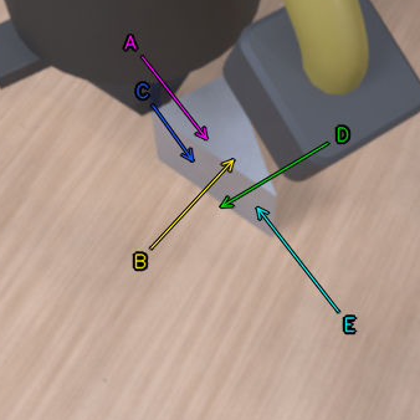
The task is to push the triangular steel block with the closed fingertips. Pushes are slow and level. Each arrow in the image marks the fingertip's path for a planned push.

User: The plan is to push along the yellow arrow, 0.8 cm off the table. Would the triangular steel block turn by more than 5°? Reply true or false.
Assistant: true
